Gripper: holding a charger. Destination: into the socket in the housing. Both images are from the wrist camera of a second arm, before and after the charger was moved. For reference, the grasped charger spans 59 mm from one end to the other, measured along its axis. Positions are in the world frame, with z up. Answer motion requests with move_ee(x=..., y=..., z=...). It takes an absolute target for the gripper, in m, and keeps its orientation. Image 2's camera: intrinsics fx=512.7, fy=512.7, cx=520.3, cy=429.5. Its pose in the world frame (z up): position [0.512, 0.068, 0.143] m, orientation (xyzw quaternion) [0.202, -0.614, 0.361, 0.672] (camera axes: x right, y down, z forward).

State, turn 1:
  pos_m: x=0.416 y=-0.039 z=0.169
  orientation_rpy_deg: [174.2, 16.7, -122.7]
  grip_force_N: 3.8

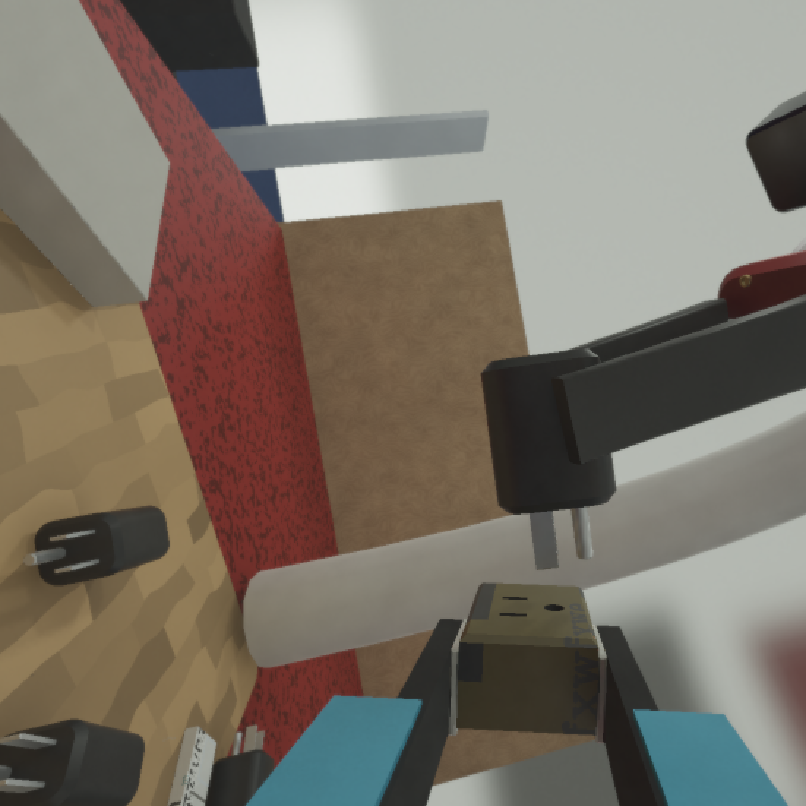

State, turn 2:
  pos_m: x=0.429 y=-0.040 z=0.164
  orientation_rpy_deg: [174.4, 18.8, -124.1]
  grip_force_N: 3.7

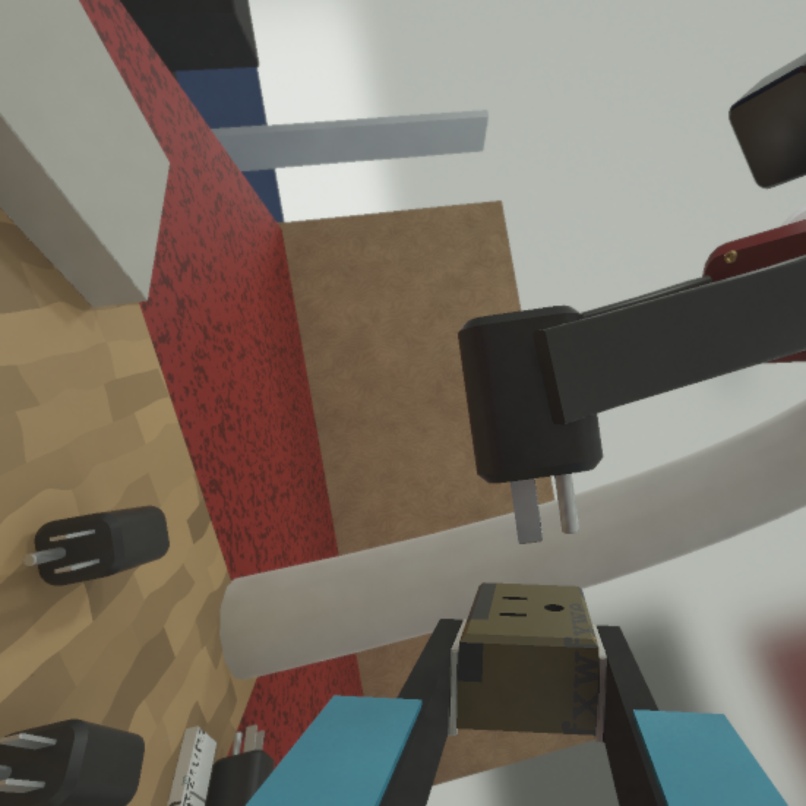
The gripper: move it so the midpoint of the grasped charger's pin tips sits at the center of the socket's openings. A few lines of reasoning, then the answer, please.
Now at x=0.429 y=-0.040 z=0.164
Move by x=-0.014 y=0.012 z=-0.008
x: 0.429 - 0.014 = 0.415
y: -0.040 + 0.012 = -0.028
z: 0.164 - 0.008 = 0.156
=> move_ee(x=0.415, y=-0.028, z=0.156)

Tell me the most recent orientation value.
[174.4, 18.8, -124.1]
